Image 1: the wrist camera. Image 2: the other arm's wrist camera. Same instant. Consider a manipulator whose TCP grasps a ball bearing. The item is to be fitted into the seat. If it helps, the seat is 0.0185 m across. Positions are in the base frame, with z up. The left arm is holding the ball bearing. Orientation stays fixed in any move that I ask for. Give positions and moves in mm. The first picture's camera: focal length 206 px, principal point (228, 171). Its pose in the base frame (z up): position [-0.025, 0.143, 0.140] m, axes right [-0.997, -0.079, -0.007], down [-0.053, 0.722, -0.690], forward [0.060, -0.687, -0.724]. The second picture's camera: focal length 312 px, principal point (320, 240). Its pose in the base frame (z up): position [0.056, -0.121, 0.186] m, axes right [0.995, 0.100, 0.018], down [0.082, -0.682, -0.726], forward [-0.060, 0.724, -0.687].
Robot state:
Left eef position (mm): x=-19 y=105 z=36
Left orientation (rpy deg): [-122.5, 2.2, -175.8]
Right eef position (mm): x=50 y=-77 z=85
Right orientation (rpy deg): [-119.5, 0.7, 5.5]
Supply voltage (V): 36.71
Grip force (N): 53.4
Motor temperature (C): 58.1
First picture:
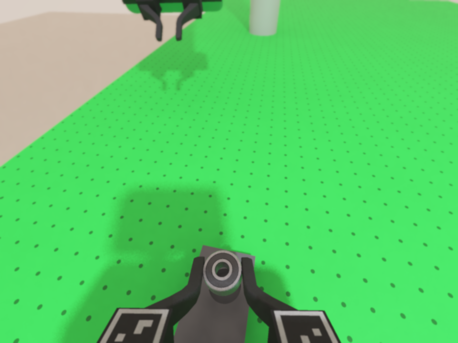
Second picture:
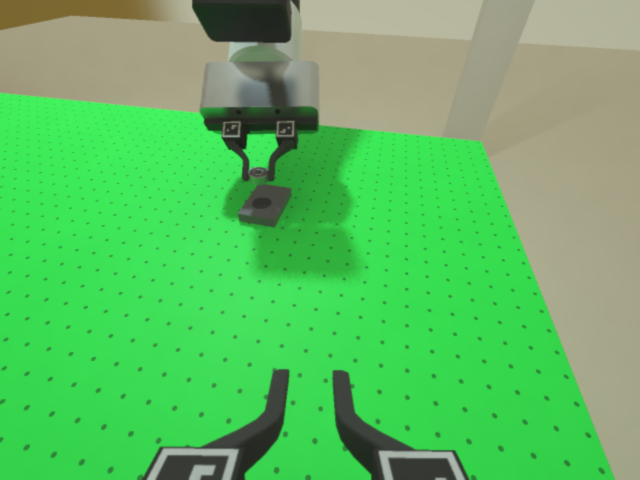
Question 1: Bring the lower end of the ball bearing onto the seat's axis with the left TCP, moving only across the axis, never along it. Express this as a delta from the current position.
x=0 y=-2 z=0
